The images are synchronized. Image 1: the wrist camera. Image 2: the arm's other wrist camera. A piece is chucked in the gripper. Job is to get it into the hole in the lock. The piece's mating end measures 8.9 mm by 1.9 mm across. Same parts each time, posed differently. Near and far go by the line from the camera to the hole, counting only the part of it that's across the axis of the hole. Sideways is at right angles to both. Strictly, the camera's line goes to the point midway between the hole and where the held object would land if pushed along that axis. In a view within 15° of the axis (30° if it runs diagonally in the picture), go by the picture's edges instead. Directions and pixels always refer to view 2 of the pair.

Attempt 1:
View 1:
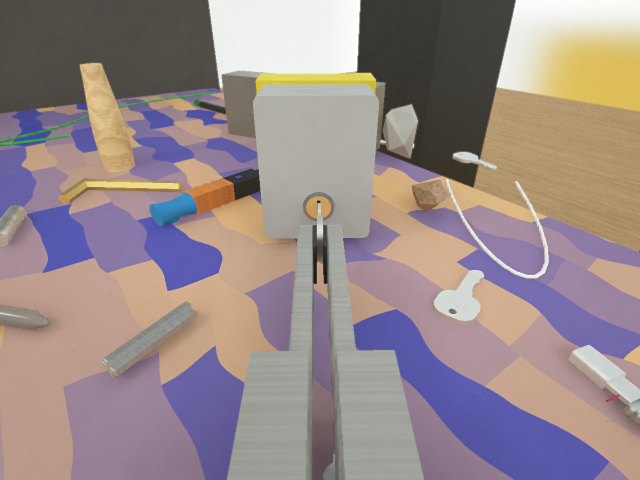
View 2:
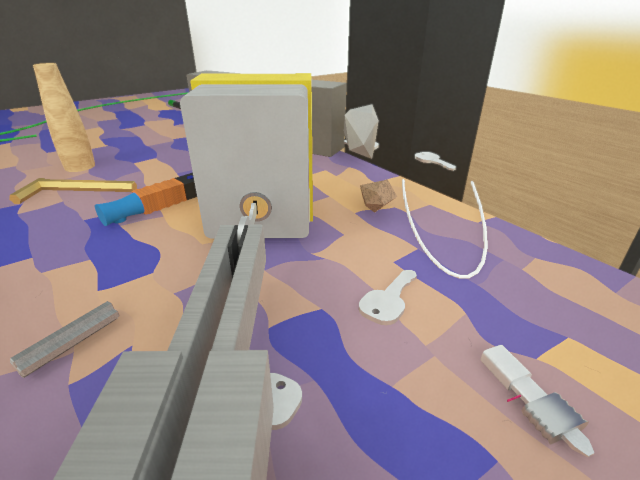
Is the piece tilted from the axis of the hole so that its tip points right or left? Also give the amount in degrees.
0°
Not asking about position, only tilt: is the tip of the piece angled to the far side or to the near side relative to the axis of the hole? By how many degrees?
0°
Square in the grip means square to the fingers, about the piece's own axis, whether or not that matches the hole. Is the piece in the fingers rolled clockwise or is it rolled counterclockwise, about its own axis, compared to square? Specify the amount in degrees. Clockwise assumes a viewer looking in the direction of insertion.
0°
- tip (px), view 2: (254, 206)
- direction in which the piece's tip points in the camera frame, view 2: [-0.01, -0.53, 0.85]

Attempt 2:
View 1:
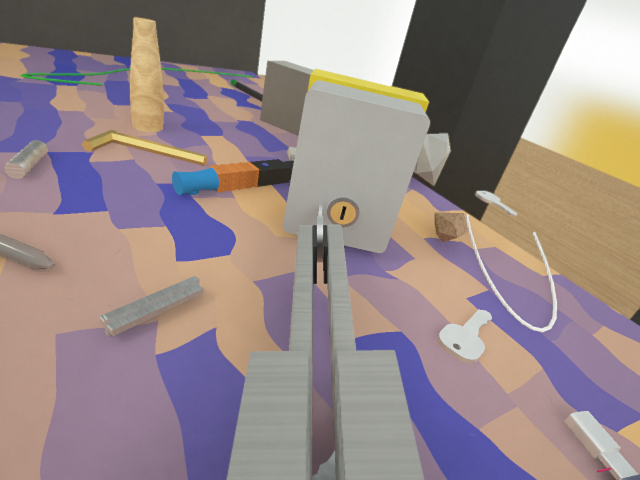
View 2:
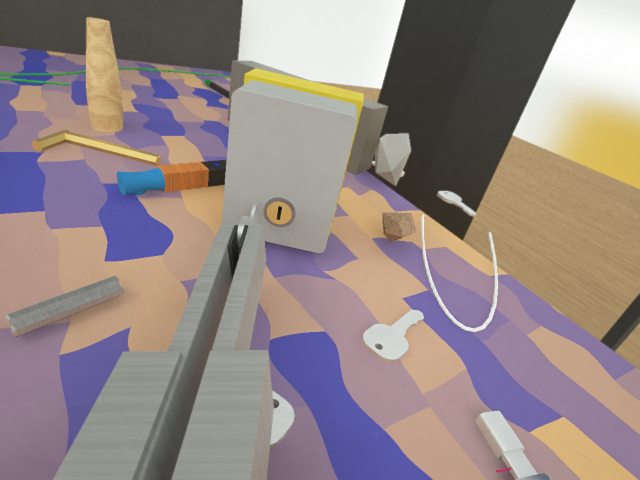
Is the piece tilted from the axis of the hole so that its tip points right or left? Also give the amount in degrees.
4° left
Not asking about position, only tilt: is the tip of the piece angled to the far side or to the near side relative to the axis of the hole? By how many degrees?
3° to the far side
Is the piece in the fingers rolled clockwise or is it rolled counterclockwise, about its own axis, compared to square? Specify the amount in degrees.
0°
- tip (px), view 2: (256, 208)
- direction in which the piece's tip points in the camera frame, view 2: [0.01, -0.50, 0.87]

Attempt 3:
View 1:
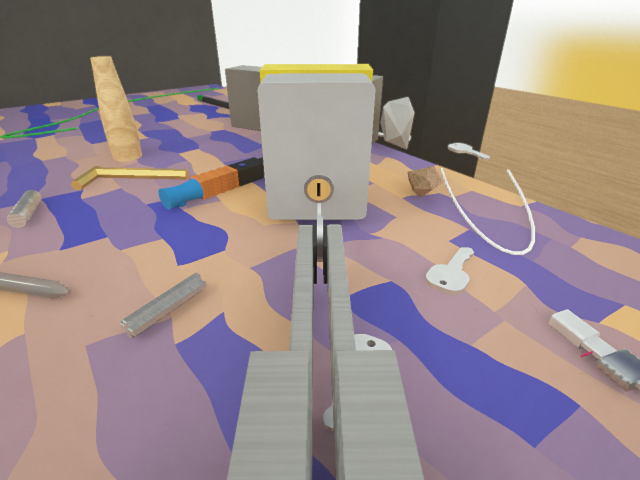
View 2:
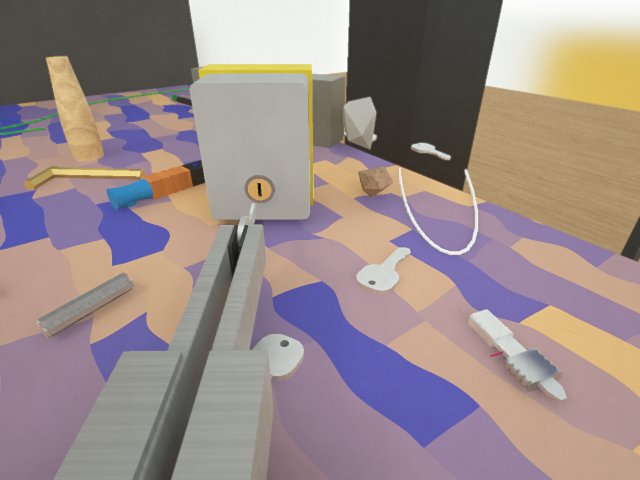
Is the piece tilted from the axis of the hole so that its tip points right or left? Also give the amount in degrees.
0°
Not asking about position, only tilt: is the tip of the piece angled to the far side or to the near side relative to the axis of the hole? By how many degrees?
0°
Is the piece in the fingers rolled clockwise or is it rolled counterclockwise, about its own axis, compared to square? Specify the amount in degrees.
0°
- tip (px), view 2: (254, 206)
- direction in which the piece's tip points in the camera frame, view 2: [-0.01, -0.53, 0.85]

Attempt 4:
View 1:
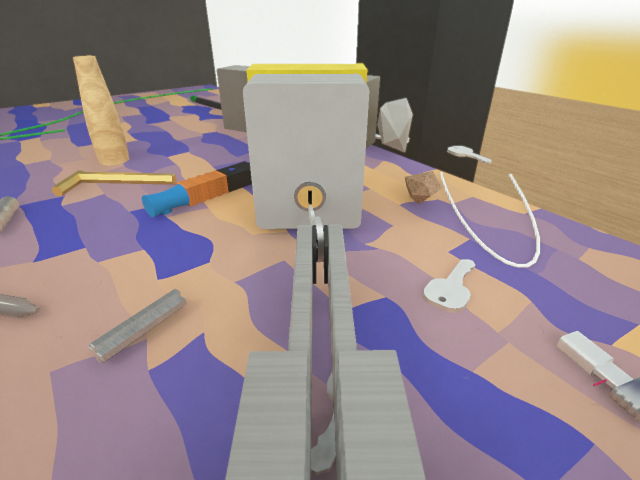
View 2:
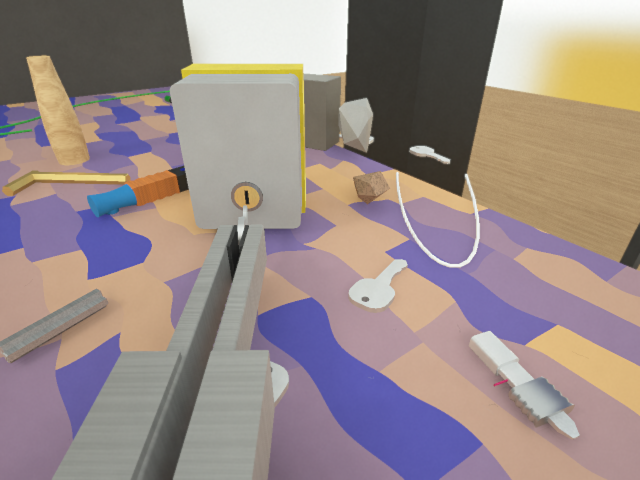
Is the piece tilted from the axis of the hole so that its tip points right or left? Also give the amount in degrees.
6° left
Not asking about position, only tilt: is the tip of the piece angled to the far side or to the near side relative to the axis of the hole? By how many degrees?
5° to the far side
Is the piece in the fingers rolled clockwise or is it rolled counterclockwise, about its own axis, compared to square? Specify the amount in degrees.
0°
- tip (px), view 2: (245, 209)
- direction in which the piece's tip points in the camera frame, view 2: [-0.13, -0.49, 0.86]
